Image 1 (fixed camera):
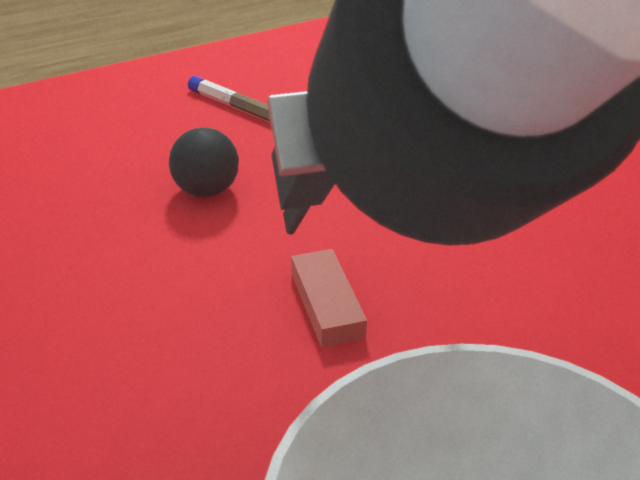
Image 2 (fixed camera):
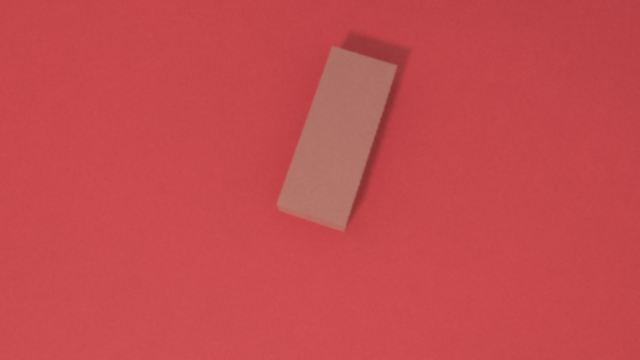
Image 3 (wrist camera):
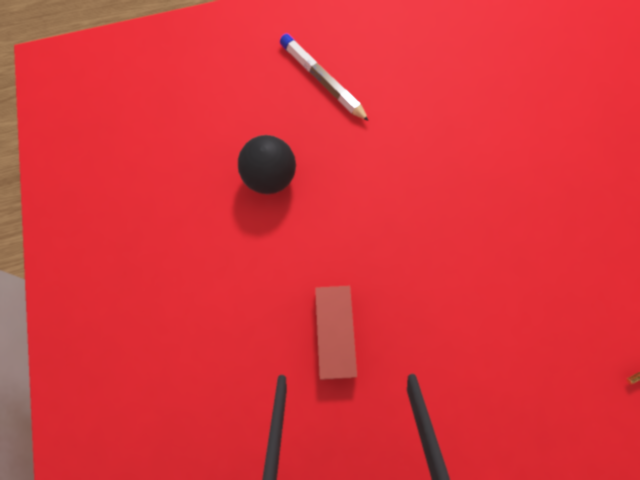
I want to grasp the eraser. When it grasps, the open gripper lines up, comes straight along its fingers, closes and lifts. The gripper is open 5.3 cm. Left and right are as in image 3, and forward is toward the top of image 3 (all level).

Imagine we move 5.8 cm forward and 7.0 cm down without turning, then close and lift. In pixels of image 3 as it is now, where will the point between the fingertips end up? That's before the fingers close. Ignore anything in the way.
(338, 290)

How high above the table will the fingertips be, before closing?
1.1 cm

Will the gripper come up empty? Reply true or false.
false
